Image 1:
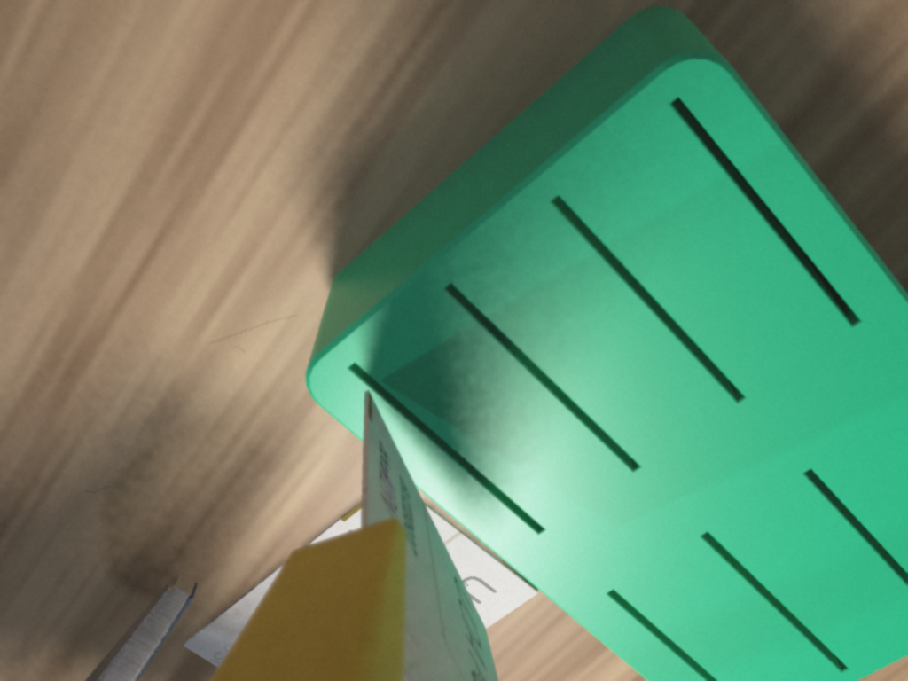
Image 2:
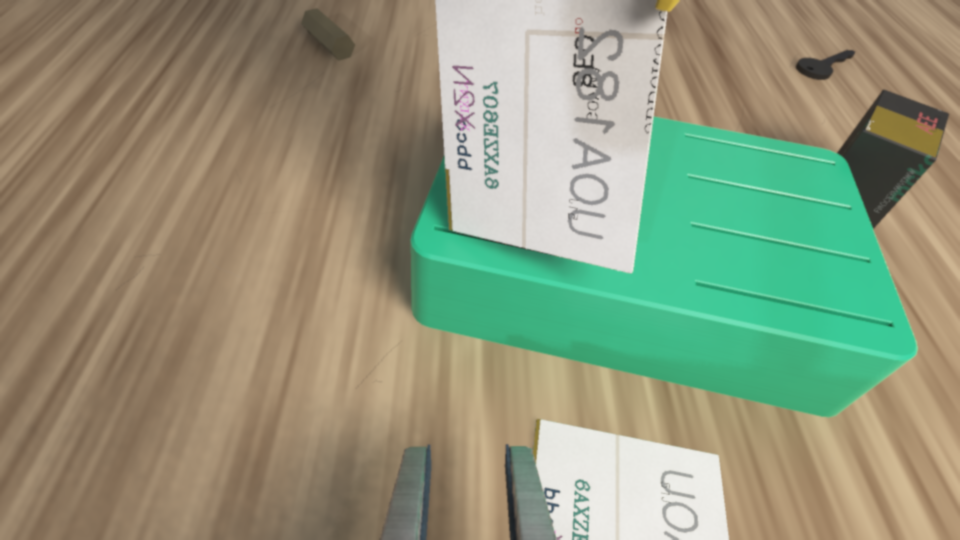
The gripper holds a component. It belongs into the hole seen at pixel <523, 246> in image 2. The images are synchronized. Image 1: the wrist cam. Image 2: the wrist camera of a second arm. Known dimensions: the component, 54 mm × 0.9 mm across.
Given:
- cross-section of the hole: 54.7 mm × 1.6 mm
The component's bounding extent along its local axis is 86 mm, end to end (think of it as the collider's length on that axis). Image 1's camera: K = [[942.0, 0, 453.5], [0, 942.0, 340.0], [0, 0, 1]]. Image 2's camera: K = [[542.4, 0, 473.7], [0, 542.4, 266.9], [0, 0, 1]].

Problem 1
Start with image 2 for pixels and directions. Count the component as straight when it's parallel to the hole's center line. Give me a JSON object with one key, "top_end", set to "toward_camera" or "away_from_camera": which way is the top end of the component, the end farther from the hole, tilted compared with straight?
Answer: {"top_end": "away_from_camera"}
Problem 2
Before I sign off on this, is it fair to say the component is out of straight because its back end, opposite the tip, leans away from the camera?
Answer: Yes
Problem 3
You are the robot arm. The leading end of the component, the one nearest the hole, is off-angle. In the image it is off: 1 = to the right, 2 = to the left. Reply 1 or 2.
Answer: 1
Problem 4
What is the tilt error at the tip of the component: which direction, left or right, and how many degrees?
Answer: Right, 10°
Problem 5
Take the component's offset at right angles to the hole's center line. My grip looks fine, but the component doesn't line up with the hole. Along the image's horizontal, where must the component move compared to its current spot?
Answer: To the left of it.
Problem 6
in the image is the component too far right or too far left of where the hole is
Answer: too far right
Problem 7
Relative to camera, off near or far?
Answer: Near
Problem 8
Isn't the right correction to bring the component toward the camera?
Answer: No
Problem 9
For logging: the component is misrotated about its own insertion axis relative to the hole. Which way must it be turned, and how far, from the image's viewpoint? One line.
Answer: counterclockwise 19 degrees
